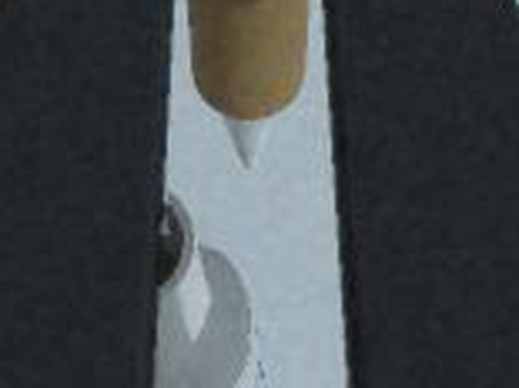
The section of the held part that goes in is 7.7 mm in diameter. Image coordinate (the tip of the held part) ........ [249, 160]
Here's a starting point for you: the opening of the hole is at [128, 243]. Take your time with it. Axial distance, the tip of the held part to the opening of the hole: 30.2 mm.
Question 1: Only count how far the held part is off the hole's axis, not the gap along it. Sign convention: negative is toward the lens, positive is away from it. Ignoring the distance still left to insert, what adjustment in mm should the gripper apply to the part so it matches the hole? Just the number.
5.8
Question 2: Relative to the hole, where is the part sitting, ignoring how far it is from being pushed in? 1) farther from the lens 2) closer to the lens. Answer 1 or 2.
2
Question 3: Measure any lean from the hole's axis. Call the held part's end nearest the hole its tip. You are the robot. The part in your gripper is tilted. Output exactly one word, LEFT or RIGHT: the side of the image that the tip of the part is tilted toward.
LEFT
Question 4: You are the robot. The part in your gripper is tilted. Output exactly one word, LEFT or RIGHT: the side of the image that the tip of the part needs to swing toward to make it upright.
RIGHT
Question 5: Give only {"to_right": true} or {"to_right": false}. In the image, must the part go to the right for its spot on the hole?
{"to_right": false}
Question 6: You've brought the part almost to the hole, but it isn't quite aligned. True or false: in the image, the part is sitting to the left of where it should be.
False
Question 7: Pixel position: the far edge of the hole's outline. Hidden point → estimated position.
[118, 191]
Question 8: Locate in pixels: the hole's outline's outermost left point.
[74, 256]
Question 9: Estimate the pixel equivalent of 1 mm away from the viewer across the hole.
8.4
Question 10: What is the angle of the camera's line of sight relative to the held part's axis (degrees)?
21°
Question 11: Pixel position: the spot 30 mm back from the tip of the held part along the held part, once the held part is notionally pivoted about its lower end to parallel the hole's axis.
[231, 30]
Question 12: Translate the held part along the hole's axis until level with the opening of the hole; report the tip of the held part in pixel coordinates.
[262, 259]
